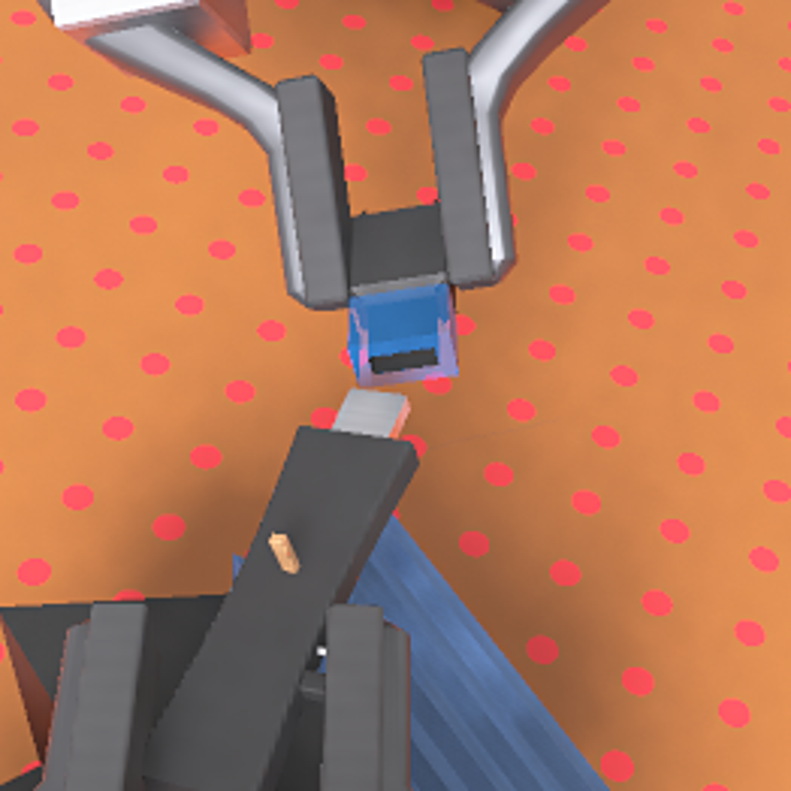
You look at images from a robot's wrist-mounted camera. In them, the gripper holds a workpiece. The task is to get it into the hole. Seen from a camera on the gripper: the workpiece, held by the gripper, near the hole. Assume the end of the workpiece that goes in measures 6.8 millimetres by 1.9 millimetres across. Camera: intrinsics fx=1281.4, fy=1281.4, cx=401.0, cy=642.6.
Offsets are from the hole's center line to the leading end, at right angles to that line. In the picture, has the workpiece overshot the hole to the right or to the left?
It has overshot to the left.
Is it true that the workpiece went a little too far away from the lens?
No
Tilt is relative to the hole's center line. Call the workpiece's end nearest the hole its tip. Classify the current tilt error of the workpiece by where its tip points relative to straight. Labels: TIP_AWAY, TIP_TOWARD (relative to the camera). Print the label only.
TIP_TOWARD
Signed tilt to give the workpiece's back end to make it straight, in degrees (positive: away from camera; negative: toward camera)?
-5°
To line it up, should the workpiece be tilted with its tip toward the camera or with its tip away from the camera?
Tilt it 5° with its tip away from the camera.
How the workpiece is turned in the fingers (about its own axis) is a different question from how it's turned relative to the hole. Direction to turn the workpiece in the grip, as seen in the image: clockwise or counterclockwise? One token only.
clockwise
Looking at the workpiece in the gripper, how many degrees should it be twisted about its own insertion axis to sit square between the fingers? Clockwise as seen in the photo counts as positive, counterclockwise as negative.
14°
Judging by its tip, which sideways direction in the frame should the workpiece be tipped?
Left
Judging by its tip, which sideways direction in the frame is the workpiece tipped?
Right
